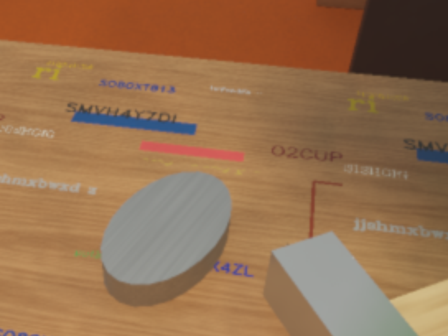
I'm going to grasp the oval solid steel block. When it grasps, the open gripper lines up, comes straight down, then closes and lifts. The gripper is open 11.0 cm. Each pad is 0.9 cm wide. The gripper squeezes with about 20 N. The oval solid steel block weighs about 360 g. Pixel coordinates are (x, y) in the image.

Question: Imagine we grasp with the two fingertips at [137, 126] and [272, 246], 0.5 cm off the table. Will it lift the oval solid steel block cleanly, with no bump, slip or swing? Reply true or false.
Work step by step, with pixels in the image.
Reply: Way in: clear.
The fingers overlap it by 1.1 cm from their tips.
They only catch its edge, so the first finger pushes it aside.
Answer: false
